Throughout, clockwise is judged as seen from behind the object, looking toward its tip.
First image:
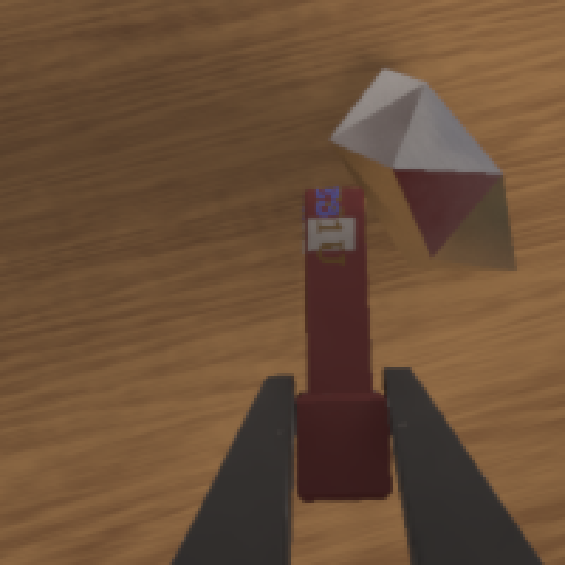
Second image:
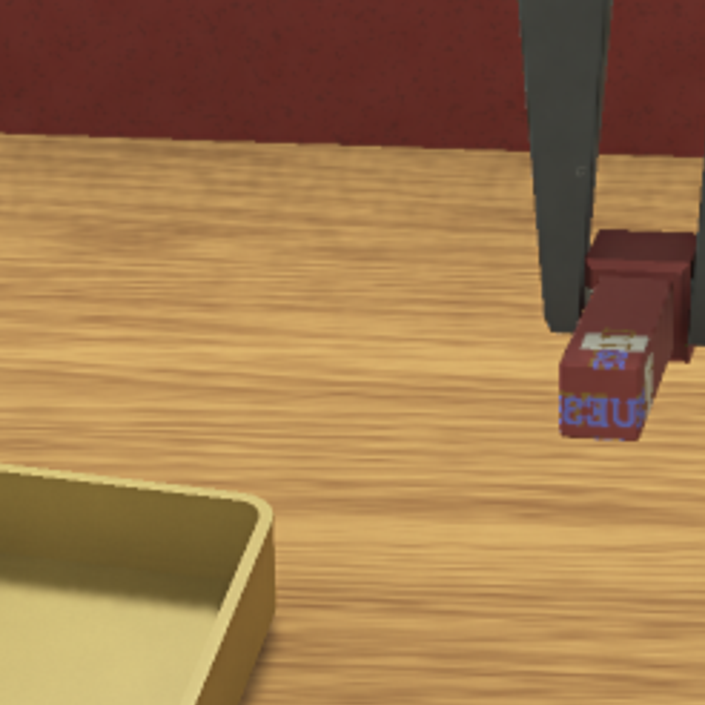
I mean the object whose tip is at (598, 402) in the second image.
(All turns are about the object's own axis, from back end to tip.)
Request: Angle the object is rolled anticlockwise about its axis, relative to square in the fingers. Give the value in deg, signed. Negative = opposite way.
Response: -3
